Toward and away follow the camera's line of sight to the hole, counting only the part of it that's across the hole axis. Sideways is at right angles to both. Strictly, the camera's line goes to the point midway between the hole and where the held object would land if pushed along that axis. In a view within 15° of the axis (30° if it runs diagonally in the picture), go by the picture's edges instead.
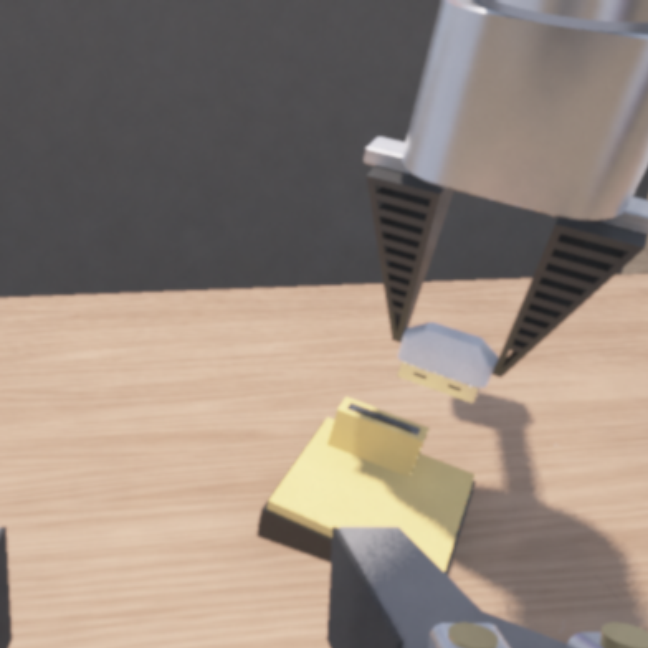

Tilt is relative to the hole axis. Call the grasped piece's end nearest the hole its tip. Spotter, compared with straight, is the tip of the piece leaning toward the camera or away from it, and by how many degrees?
Away from the camera, 9°
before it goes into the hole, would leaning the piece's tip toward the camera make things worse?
no
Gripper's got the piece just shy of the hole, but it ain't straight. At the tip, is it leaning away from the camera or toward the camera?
Away
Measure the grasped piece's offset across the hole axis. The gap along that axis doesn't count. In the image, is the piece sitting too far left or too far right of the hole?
Right
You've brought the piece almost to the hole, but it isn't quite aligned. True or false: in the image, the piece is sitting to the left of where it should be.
False
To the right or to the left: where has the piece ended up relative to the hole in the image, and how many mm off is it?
To the right, 16.2 mm
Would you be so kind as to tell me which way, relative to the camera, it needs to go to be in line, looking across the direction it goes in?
Away from the camera
